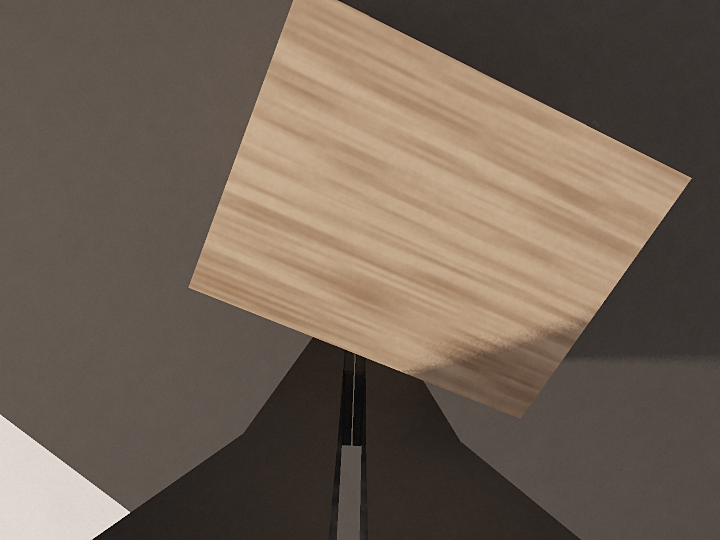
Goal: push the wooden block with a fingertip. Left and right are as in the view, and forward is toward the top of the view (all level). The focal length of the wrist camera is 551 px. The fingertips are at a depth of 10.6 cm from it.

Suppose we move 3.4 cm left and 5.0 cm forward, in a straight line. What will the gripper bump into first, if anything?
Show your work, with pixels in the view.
Path of the gripper's tip: (354, 361) to (137, 87)
Height above the table: 1.0 cm to 1.0 cm
After 0.6 cm, a finger hits the wooden block at (429, 382).
Answer: The wooden block
